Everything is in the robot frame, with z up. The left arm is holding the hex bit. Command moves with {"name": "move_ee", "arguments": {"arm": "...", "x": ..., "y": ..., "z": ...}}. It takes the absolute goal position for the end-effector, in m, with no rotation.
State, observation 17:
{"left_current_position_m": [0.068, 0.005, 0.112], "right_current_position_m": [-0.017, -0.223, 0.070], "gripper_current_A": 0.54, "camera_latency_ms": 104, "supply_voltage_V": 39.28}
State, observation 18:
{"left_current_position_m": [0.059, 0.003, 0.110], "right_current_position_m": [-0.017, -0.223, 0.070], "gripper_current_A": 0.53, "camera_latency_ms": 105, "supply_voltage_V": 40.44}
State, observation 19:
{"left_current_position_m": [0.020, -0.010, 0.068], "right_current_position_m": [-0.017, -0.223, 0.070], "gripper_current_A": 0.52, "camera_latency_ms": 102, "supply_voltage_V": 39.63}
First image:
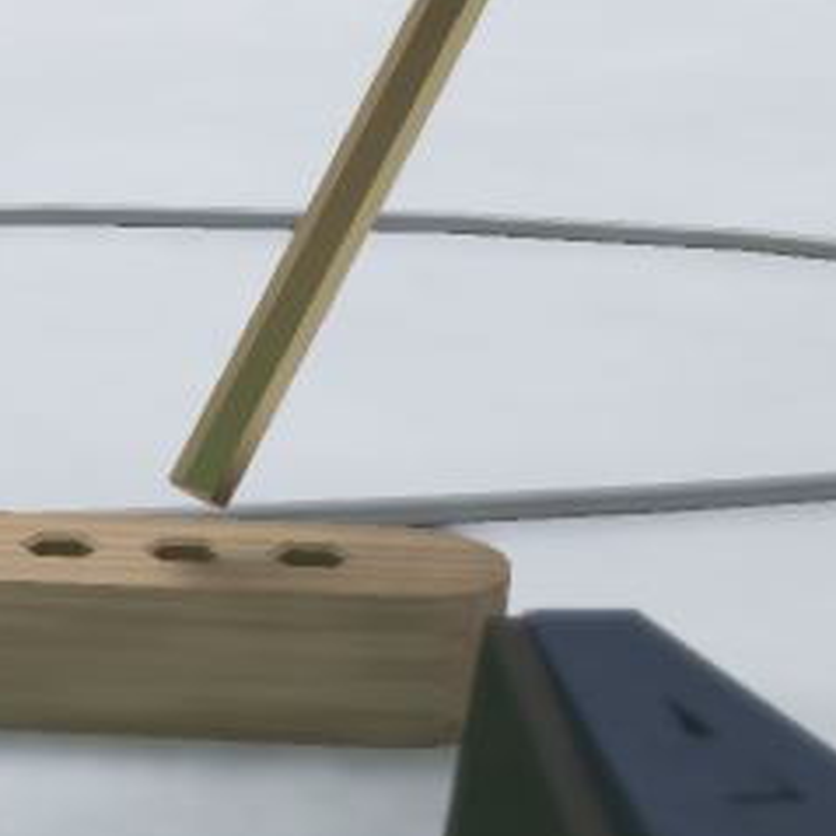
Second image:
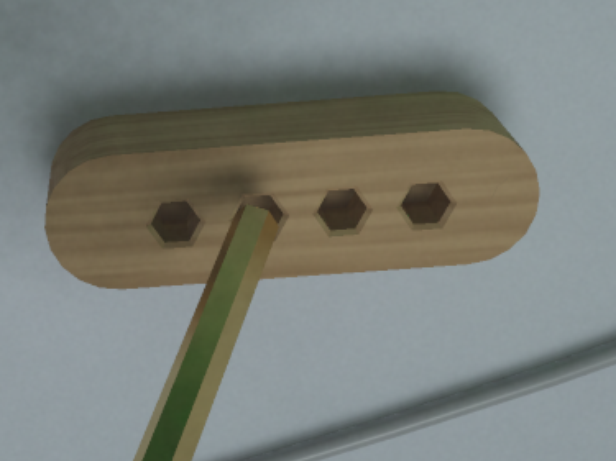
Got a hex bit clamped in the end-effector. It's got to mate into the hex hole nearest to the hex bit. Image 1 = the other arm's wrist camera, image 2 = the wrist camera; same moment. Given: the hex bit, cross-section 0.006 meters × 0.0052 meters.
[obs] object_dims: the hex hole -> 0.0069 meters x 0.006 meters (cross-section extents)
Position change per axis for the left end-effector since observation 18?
[-0.039, -0.013, -0.042]
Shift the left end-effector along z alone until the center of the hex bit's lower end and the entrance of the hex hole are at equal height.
{"name": "move_ee", "arguments": {"arm": "left", "x": 0.020, "y": -0.010, "z": 0.062}}
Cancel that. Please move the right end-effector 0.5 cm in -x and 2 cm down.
{"name": "move_ee", "arguments": {"arm": "right", "x": -0.022, "y": -0.223, "z": 0.050}}
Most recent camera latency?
102 ms
